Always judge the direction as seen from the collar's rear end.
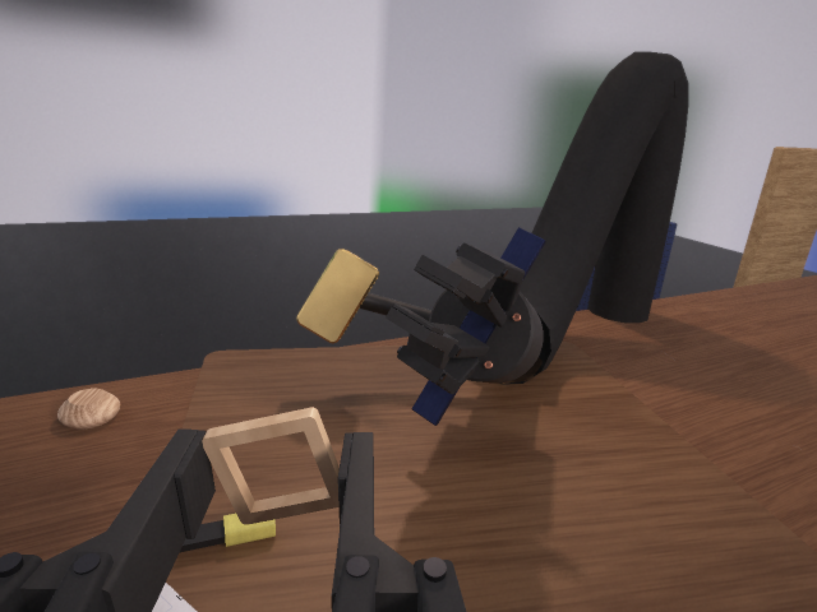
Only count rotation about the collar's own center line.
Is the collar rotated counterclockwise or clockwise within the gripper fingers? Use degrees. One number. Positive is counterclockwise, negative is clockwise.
15
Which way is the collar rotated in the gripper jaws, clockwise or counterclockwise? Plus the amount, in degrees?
15° counterclockwise
